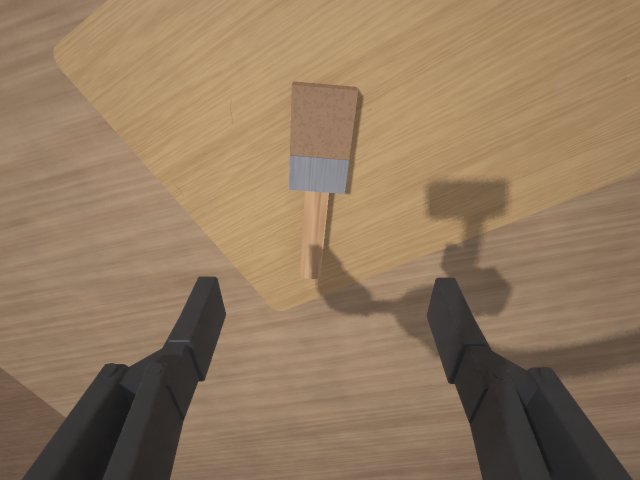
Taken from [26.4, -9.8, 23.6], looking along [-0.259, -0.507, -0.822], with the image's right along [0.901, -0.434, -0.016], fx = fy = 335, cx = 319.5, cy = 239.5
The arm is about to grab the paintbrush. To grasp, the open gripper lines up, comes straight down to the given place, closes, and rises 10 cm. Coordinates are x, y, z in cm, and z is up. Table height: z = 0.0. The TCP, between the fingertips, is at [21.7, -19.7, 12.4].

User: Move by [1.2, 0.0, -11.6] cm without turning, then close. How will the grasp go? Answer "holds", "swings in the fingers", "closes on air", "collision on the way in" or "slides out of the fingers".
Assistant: holds

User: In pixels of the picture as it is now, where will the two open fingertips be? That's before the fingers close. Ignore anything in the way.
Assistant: [276, 180] and [406, 180]

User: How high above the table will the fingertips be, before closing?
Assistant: 0.8 cm

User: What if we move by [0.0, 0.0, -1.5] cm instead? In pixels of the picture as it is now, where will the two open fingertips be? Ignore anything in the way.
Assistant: [229, 275] and [422, 276]

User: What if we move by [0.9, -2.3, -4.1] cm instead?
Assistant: [275, 268] and [438, 269]

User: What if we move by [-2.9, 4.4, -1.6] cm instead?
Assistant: [125, 227] and [333, 228]

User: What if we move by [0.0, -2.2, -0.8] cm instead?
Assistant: [251, 314] and [438, 315]

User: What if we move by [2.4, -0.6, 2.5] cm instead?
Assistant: [265, 331] and [511, 333]

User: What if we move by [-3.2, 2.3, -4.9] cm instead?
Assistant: [173, 227] and [341, 227]
